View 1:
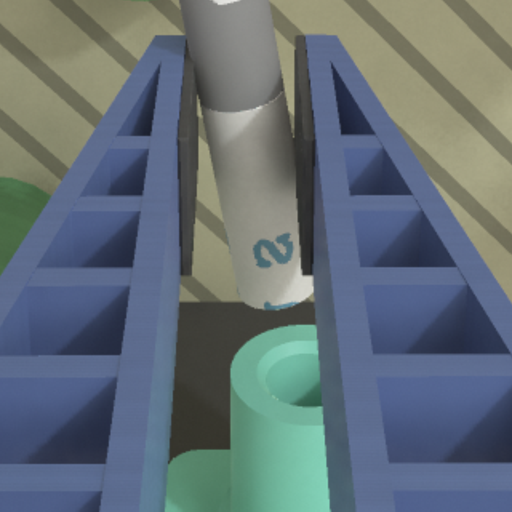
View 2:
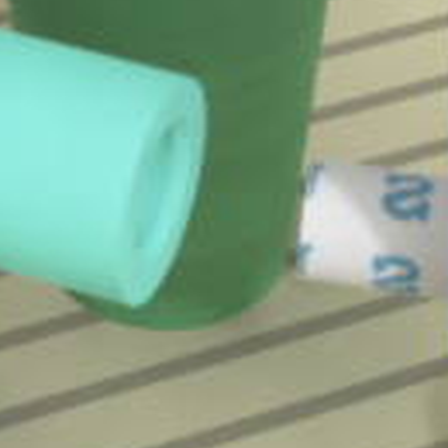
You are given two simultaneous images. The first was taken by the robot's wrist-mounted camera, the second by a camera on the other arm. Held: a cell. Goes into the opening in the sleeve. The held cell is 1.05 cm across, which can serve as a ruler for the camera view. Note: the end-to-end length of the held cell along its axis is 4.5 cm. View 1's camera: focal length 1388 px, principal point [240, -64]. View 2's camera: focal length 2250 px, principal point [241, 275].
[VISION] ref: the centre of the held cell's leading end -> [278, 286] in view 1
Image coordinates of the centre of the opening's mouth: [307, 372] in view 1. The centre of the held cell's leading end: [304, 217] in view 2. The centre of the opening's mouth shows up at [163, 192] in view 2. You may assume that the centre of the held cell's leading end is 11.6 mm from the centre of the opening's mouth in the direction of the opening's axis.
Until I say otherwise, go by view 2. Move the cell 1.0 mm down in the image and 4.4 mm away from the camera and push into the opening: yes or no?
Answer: No. That move goes the wrong way. Tilt the cell's back end 7° down in the image and 7° towards the camera, pivoting on its tip. Shift the cell 1.0 mm down in the image and 4.4 mm towards the camera. Then guide it straight in.

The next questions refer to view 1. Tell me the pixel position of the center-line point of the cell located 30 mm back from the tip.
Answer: [239, 80]

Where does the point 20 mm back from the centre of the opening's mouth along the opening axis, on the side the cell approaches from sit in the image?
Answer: [309, 241]

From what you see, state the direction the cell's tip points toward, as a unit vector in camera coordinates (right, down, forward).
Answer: [0.17, 0.92, 0.35]

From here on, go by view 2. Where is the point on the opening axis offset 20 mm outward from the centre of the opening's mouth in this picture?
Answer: [385, 251]

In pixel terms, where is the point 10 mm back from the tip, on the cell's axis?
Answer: [419, 234]

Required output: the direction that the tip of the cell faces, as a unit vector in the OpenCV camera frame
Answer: [-0.98, -0.14, 0.12]

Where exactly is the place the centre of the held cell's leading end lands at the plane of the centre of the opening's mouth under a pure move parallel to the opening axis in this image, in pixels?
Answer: [179, 184]

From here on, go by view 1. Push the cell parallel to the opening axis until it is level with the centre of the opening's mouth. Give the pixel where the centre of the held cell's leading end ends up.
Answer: [277, 361]

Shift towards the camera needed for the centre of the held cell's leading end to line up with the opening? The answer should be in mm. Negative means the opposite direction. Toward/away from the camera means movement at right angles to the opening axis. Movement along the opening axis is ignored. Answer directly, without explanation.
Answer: 2.2
